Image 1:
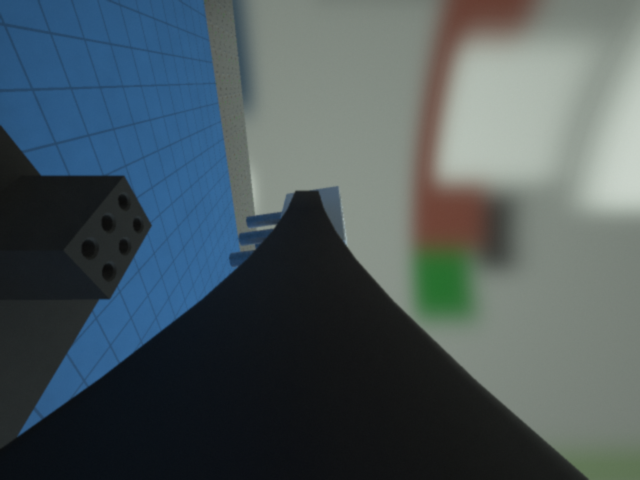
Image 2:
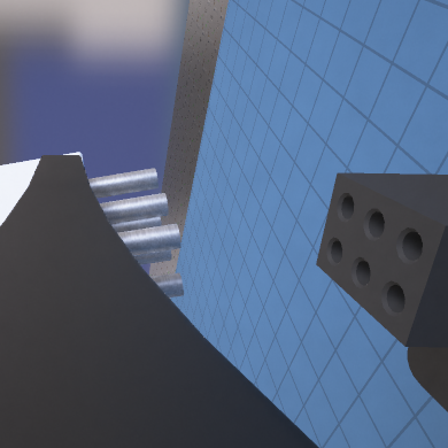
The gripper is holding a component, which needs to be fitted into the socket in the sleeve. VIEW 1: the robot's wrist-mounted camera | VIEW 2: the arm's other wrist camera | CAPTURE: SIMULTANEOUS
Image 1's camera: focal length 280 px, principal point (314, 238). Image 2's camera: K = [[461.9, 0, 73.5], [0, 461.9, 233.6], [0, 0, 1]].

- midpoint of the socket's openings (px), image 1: (117, 235)
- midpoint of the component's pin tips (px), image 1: (246, 252)
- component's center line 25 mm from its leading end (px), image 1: (346, 239)
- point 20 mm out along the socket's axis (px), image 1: (200, 234)
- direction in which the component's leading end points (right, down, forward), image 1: [-0.98, 0.13, 0.12]
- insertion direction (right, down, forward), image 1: [-1.00, 0.00, -0.02]
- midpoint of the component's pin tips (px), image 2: (167, 227)
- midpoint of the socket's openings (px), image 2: (366, 249)
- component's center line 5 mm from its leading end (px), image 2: (133, 233)
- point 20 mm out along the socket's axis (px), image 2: (235, 246)
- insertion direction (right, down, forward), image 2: [1.00, 0.02, -0.01]
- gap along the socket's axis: 31.0 mm
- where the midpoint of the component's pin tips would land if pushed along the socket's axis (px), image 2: (383, 231)
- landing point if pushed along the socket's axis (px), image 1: (120, 252)
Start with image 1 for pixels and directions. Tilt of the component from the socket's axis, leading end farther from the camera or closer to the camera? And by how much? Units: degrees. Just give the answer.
farther, 8°
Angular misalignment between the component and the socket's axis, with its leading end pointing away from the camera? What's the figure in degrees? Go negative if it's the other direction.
8
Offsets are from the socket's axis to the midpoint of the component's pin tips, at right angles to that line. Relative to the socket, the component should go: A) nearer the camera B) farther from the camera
A
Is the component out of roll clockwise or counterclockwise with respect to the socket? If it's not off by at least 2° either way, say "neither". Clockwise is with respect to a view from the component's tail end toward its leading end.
clockwise
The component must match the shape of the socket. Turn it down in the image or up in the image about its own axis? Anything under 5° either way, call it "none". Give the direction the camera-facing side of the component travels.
down
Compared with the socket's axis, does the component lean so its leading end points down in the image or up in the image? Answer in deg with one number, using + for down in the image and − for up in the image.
7
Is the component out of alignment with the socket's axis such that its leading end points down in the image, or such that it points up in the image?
down
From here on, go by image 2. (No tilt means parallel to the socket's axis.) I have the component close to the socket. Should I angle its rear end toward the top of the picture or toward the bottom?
Top
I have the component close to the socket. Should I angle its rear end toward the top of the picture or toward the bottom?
Top
